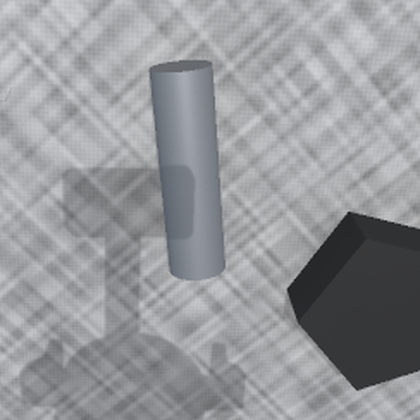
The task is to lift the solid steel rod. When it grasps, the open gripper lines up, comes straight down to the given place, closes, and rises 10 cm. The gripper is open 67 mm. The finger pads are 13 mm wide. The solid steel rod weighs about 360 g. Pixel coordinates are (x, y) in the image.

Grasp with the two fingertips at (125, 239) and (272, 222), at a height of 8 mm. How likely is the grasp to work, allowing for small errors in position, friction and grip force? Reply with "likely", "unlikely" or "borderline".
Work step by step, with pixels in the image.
Way in: clear.
The fingers overlap it by 17 mm from their tips.
Width at the pads: 25 mm
Once gripped, the pads press on it head-on.
Weight: about 360 g
Center of mass: (189, 173), 29 mm horizontally from the middle of where it's gripped
The pads can hold that.
Answer: likely
